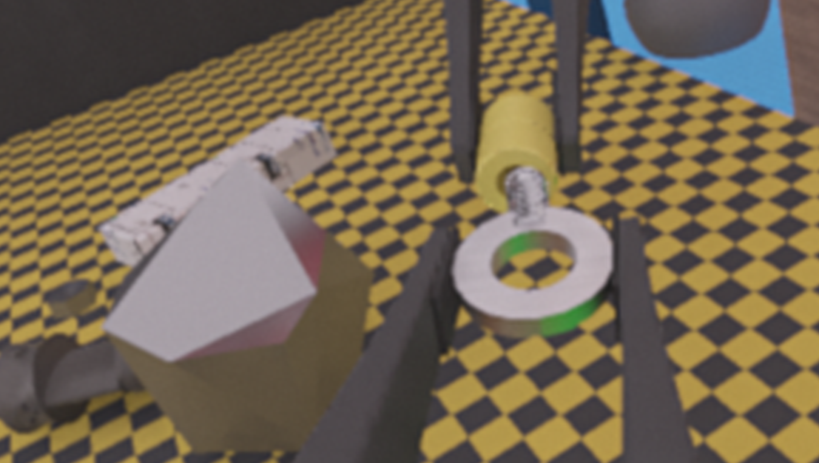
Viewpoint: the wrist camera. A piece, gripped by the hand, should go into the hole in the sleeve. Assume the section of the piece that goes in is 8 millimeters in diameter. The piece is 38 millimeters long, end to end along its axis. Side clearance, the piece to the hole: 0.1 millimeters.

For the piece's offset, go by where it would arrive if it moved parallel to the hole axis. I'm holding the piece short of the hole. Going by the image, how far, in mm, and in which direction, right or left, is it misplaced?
2 mm, right

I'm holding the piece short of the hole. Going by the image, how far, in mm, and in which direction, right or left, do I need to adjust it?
2 mm, left

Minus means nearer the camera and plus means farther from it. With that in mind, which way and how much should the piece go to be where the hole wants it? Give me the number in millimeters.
+4 mm

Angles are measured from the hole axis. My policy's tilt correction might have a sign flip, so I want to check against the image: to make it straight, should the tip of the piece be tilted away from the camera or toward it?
The tip should be tilted away from the camera.

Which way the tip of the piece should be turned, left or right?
It should be turned to the right.
